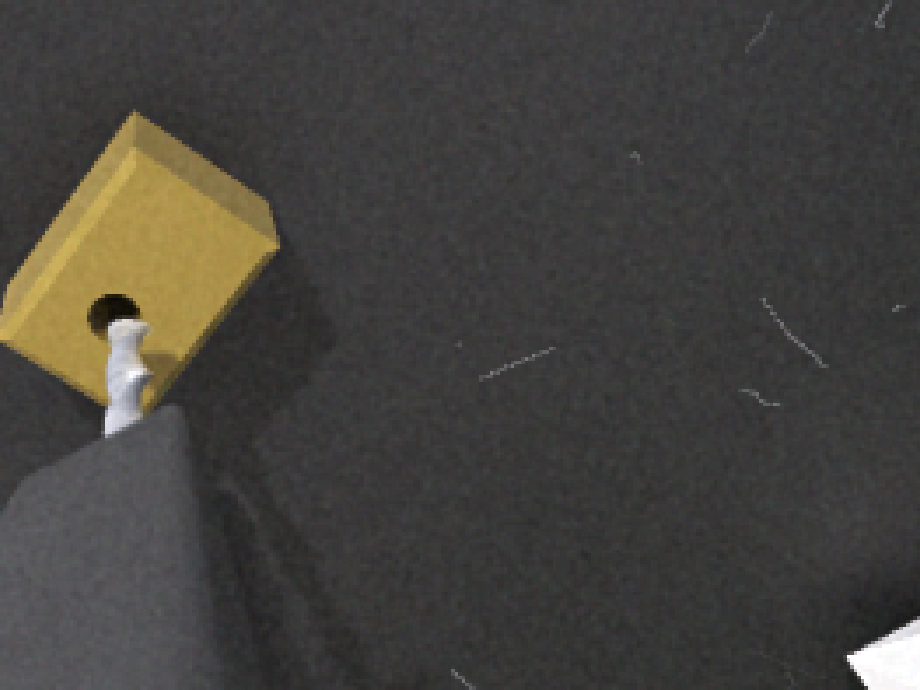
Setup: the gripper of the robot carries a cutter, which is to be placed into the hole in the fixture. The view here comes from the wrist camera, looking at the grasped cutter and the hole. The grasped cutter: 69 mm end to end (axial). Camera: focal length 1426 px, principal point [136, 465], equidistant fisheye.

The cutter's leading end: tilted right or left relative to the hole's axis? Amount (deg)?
0 deg

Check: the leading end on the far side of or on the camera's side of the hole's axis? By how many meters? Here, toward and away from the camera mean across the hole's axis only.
camera's side, 0.001 m
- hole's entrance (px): [114, 318]
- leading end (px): [130, 328]
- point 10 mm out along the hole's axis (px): [113, 351]
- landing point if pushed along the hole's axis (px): [130, 308]
